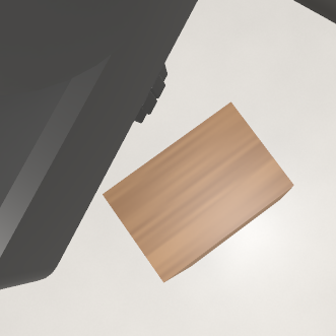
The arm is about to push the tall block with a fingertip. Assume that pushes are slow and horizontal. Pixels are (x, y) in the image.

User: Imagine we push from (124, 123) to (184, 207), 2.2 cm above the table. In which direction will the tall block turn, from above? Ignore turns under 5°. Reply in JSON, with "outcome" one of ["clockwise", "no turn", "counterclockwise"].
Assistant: {"outcome": "counterclockwise"}
